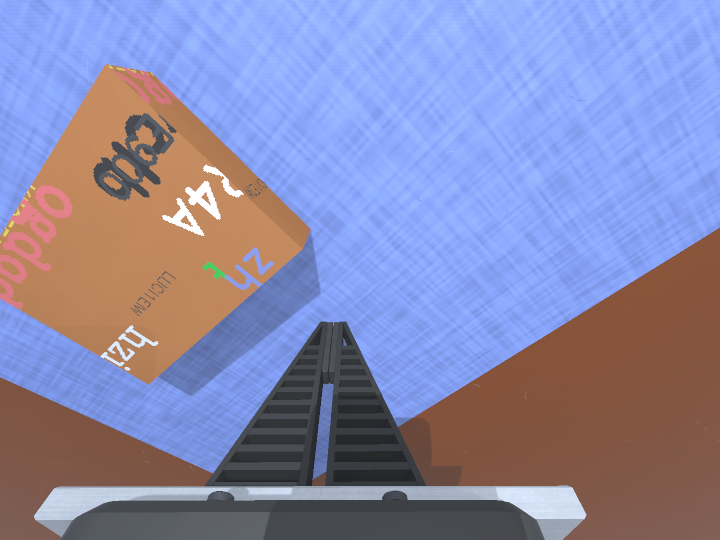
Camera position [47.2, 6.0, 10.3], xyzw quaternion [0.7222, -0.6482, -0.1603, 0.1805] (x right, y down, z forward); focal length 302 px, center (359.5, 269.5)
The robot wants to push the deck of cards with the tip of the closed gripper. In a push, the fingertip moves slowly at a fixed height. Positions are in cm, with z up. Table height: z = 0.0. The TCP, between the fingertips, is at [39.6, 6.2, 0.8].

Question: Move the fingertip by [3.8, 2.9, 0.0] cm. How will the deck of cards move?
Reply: It slides, and turns counterclockwise by about 20° (seen from above).
